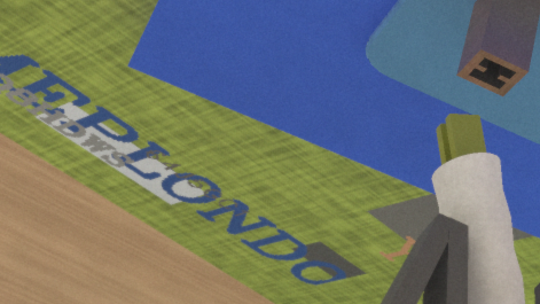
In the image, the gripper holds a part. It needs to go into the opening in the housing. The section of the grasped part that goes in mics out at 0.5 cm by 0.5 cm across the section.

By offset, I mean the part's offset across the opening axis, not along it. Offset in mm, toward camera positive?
1 mm
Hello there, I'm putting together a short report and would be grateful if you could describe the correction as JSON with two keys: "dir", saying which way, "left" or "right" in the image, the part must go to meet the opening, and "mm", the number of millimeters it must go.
{"dir": "right", "mm": 4}
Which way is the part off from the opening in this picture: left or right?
left
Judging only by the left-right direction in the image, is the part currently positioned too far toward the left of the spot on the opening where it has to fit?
Yes
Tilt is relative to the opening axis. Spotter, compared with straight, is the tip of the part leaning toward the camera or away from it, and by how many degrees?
Toward the camera, 7°
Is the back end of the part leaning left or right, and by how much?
Right, 21°
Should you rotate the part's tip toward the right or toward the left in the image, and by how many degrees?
Toward the right, 21°
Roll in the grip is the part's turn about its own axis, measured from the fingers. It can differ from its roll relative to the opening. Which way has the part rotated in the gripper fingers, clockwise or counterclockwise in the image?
Counterclockwise
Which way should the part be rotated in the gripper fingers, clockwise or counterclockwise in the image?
Clockwise
